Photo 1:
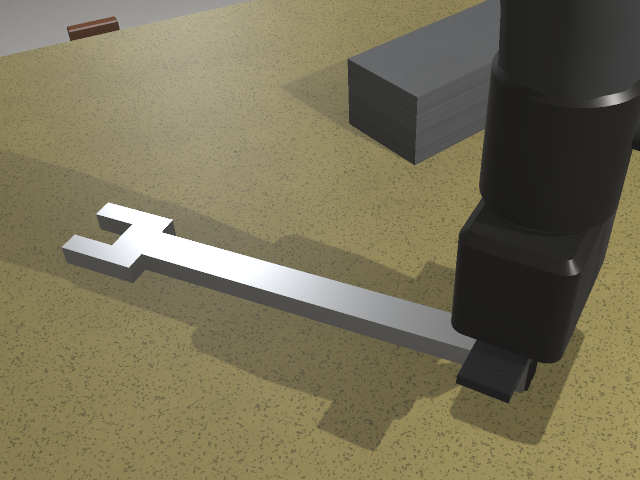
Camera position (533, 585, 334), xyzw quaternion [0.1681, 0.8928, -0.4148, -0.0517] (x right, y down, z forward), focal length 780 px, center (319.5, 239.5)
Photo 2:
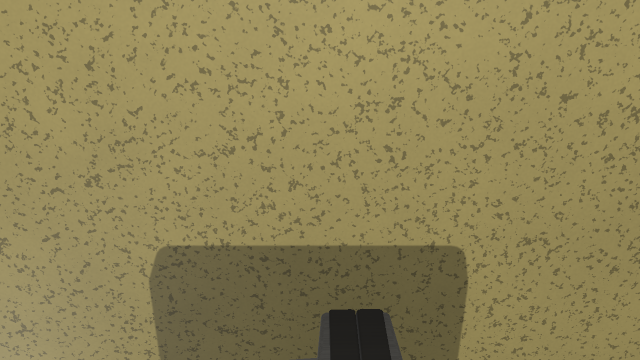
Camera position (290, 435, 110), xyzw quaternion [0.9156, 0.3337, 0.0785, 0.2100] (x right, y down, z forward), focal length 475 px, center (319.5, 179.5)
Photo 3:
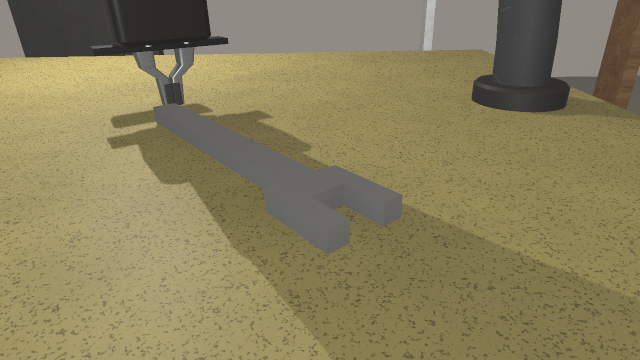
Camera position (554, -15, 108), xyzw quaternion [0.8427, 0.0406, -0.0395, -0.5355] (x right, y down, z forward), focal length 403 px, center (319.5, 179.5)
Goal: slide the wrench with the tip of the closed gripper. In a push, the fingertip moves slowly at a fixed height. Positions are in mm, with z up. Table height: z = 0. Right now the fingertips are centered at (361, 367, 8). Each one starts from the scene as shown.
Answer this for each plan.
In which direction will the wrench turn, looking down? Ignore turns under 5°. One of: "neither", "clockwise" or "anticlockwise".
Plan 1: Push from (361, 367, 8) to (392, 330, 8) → neither
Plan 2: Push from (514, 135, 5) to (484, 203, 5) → neither
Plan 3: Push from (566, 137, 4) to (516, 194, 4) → neither
